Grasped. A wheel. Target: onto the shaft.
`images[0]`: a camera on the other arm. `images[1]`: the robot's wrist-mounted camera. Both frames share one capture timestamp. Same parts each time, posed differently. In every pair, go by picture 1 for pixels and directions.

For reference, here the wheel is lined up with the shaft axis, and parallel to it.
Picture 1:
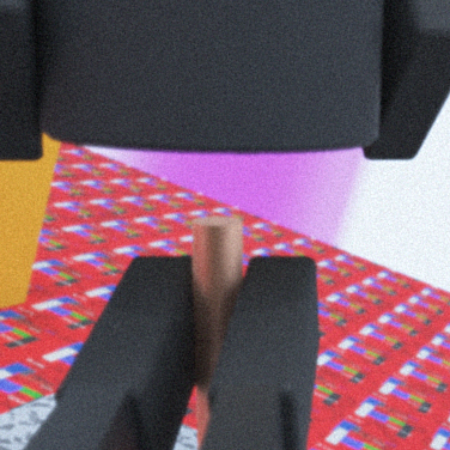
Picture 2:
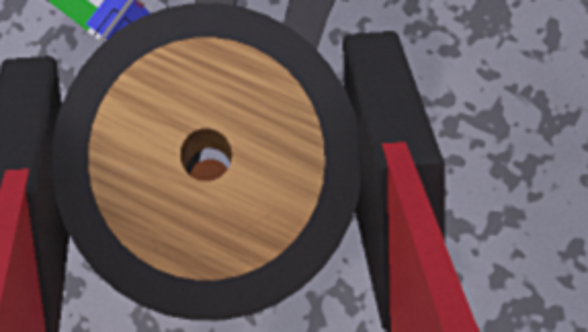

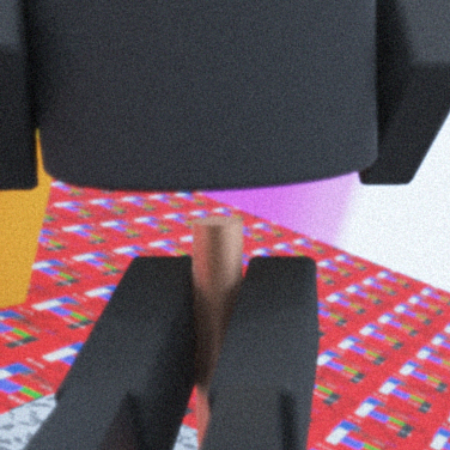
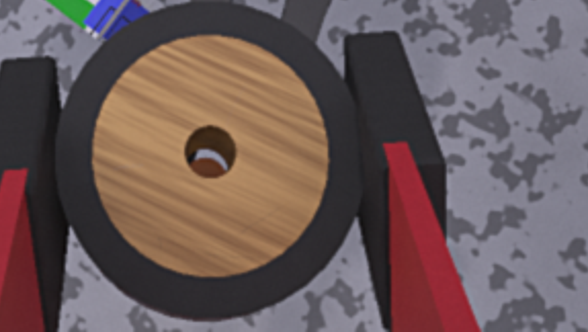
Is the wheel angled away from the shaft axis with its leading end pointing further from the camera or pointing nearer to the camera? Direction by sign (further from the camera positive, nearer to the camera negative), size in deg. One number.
2

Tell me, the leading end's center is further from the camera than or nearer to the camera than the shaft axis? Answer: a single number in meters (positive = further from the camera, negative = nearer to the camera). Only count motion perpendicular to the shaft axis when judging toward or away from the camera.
-0.0001
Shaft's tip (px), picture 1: (217, 220)
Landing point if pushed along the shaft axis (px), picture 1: (217, 220)
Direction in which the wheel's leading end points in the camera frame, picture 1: [0.01, 0.95, 0.30]

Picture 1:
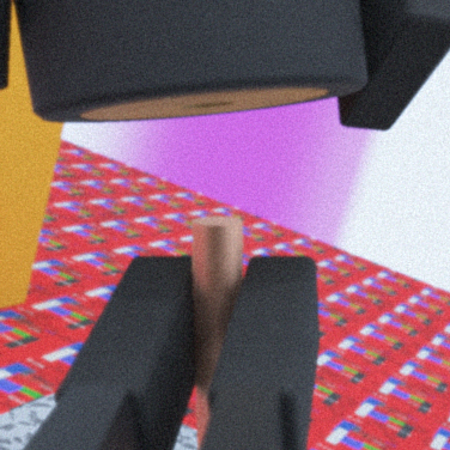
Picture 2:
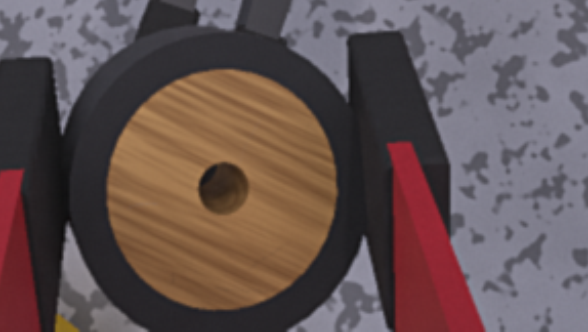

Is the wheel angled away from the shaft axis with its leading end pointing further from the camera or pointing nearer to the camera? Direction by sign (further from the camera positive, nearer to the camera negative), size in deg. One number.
-7

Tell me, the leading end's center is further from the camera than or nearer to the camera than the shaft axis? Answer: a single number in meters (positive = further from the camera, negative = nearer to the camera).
0.0015
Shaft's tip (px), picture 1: (217, 220)
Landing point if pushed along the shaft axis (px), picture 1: (209, 218)
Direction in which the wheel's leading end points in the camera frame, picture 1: [0.11, 0.98, 0.16]

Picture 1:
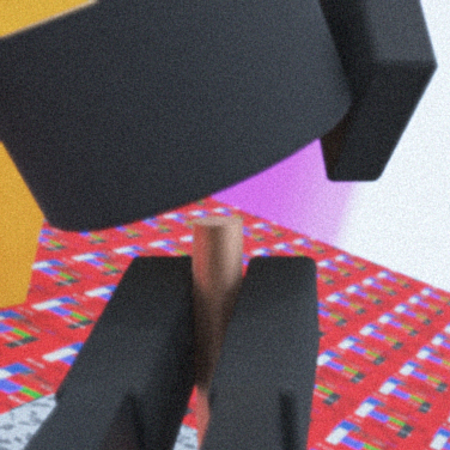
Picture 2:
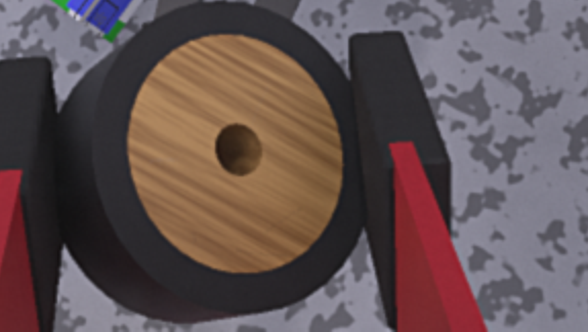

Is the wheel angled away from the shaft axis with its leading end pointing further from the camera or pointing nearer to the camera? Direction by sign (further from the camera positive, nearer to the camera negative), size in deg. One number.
7

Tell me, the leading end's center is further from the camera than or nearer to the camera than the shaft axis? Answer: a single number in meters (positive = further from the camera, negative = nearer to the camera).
0.0004
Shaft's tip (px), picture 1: (217, 220)
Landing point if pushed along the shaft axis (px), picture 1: (205, 220)
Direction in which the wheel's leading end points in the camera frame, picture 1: [0.33, 0.84, 0.42]

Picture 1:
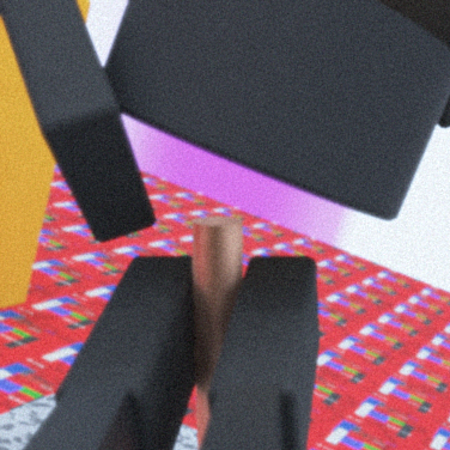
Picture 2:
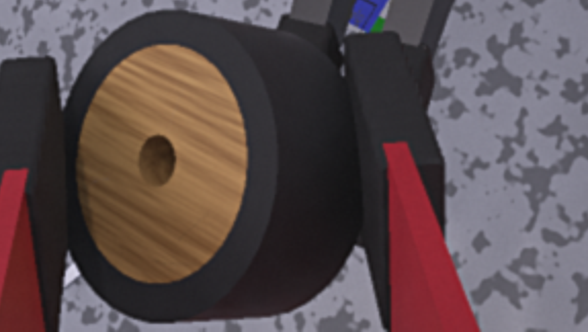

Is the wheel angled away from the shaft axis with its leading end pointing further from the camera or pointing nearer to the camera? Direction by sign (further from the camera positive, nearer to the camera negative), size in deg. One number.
-4

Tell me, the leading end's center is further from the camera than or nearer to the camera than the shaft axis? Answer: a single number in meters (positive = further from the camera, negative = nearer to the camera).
0.0011
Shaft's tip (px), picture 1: (217, 220)
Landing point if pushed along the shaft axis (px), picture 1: (250, 219)
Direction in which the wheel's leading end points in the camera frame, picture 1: [-0.39, 0.91, 0.12]

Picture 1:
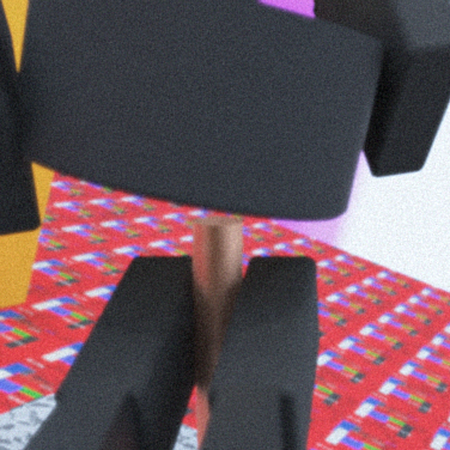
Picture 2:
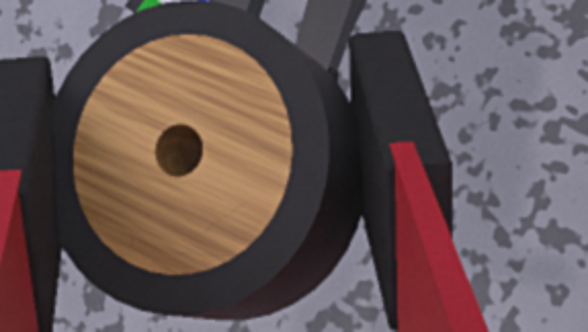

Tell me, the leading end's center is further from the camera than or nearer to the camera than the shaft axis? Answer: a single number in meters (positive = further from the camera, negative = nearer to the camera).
-0.0016
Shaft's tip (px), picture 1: (217, 220)
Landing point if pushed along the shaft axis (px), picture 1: (188, 223)
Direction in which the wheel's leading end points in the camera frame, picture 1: [-0.23, 0.95, 0.22]
